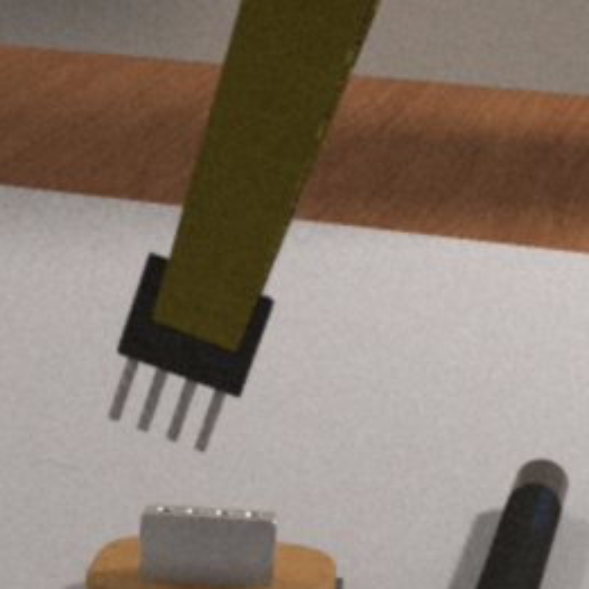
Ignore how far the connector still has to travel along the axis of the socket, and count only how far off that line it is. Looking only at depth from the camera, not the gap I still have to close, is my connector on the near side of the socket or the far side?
It's on the near side.
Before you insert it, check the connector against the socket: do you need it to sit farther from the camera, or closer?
Farther
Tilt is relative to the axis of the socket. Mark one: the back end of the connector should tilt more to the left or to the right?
left
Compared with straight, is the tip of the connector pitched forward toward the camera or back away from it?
The tip is pitched forward toward the camera.
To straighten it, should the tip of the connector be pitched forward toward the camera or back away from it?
The tip should be pitched back away from the camera.
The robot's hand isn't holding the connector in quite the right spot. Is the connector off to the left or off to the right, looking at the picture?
It's off to the left.
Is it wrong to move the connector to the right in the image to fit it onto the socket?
No
